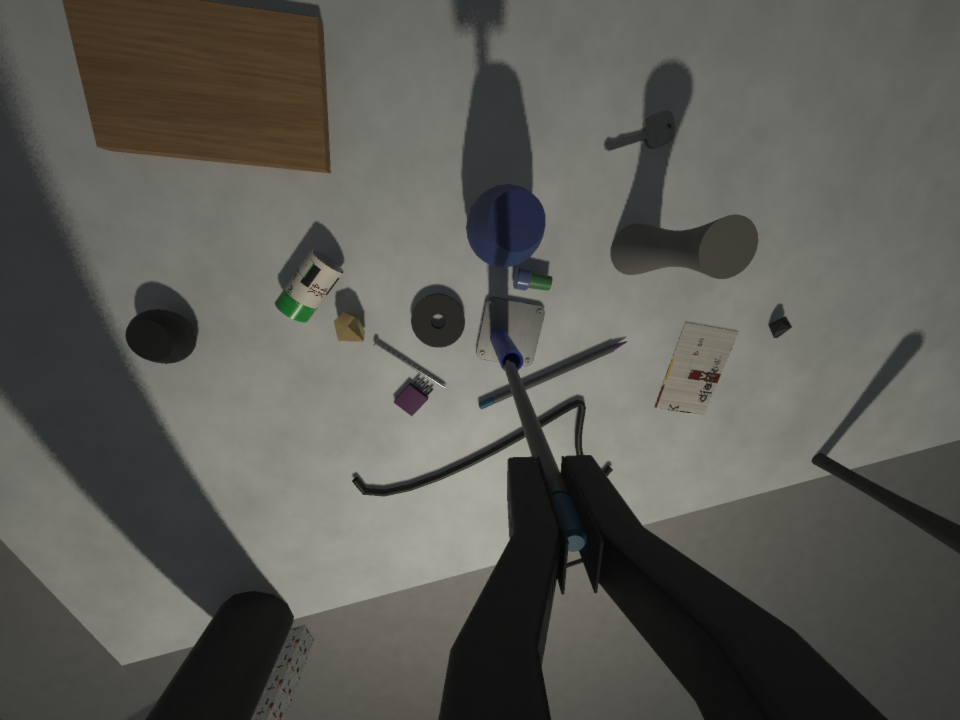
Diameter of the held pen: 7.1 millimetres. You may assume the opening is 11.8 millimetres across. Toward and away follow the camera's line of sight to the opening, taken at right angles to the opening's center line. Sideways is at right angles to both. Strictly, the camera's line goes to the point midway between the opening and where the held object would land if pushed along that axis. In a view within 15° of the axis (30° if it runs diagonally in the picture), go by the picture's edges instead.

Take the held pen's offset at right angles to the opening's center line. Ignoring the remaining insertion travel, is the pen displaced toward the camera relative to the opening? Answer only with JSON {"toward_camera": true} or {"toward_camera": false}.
{"toward_camera": true}
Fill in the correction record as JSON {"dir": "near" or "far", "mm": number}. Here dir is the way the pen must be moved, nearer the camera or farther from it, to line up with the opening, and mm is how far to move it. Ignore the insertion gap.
{"dir": "far", "mm": 3.5}
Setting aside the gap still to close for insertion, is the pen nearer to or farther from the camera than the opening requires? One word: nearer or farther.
nearer
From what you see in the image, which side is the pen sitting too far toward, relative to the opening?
The left
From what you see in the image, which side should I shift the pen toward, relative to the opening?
The right
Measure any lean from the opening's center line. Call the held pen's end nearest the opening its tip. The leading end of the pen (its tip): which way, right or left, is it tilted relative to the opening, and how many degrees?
Right, 2°
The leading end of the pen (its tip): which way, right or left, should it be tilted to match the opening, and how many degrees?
Left, 2°
